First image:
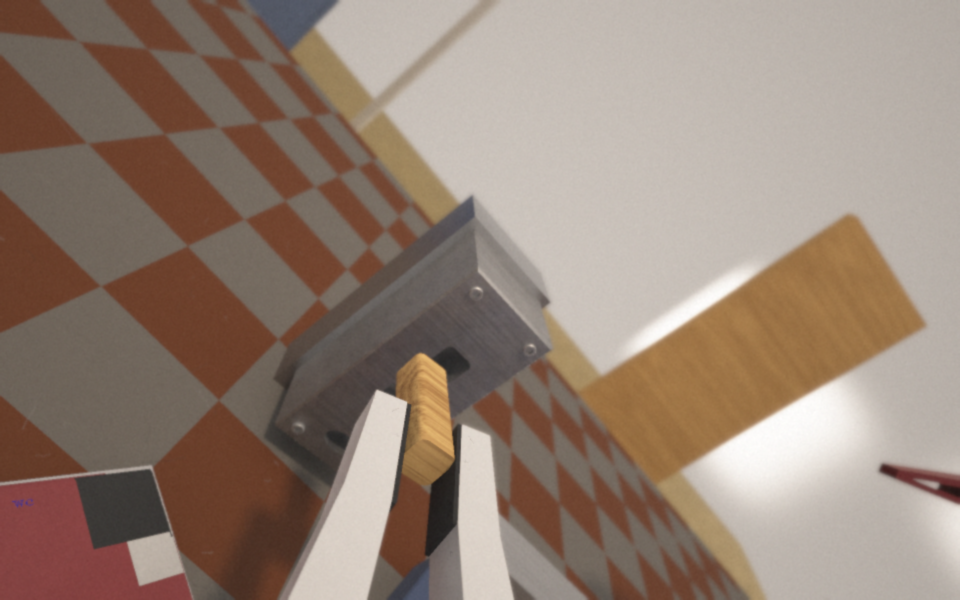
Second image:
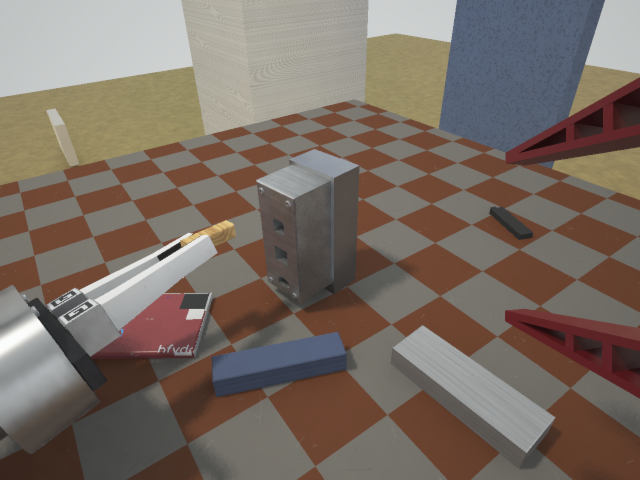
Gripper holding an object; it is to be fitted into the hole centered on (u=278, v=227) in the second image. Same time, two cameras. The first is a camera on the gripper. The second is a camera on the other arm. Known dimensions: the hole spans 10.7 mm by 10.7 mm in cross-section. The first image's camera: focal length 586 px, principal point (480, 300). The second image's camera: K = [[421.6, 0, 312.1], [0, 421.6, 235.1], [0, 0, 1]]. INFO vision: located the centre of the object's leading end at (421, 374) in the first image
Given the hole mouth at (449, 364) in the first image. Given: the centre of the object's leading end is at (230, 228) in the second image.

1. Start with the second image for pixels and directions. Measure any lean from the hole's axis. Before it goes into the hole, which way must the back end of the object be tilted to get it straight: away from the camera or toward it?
The back end must be tilted 4° away from the camera.

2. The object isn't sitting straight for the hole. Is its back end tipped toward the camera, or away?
Toward

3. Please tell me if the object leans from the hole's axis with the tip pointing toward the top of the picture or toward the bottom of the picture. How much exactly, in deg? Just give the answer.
1° down

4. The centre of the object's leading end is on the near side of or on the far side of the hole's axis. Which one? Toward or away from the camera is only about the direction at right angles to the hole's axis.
Far side

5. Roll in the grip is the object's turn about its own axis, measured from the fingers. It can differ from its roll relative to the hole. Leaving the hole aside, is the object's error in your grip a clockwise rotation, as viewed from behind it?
Yes

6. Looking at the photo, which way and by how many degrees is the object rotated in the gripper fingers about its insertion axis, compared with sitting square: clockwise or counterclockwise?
clockwise, 17°

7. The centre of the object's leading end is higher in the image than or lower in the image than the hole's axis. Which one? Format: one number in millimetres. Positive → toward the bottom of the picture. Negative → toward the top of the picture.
-13.1

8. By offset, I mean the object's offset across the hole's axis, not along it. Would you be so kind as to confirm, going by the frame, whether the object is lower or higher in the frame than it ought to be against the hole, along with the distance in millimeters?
Higher, 13.1 mm
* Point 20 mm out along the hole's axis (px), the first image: (449, 405)
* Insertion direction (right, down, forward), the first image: [-0.05, -0.46, 0.89]
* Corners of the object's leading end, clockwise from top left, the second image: (224, 219), (234, 224), (236, 237), (226, 233)
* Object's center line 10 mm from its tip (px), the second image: (217, 234)
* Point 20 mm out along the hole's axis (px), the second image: (254, 239)
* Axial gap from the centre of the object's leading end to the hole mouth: 26.4 mm
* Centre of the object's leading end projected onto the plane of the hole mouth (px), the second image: (262, 213)
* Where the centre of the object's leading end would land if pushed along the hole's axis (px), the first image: (425, 323)
